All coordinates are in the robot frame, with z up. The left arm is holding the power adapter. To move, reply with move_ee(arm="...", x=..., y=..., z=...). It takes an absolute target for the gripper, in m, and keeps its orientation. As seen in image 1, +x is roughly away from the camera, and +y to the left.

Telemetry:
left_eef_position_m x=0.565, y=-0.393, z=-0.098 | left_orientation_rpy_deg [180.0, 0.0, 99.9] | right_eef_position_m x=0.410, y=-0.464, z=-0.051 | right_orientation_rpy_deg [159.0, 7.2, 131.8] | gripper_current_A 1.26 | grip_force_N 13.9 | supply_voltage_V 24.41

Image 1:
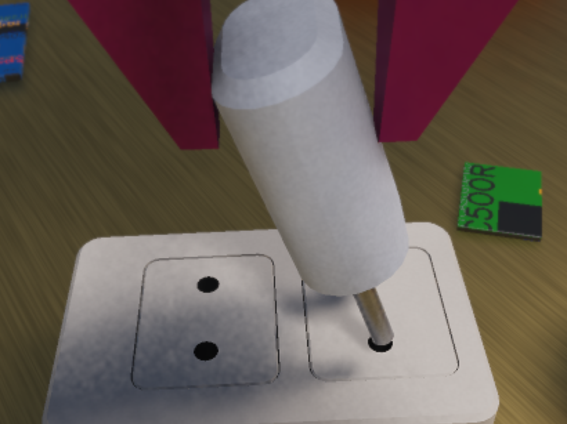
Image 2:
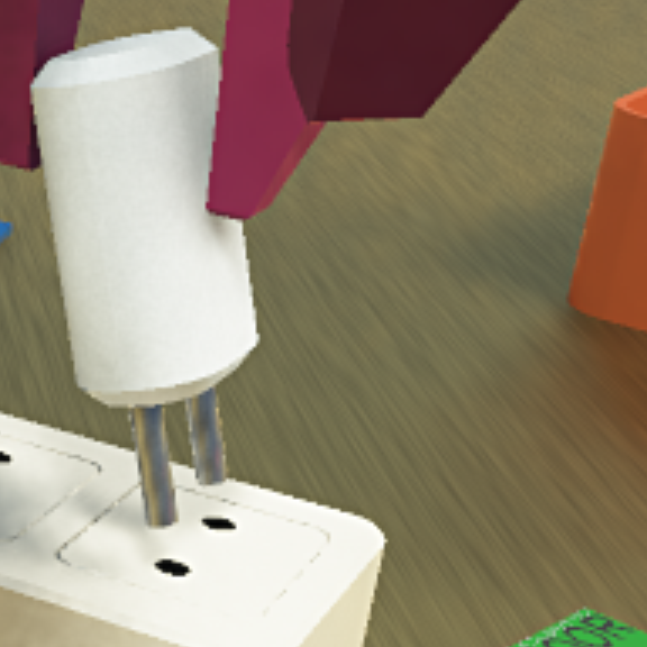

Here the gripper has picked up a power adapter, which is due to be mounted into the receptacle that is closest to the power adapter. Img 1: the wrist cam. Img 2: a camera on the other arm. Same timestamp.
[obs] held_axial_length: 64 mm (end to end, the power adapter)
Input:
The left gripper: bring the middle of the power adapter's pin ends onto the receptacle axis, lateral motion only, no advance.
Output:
move_ee(arm="left", x=0.570, y=-0.392, z=-0.098)
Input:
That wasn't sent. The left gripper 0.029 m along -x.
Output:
move_ee(arm="left", x=0.536, y=-0.393, z=-0.098)
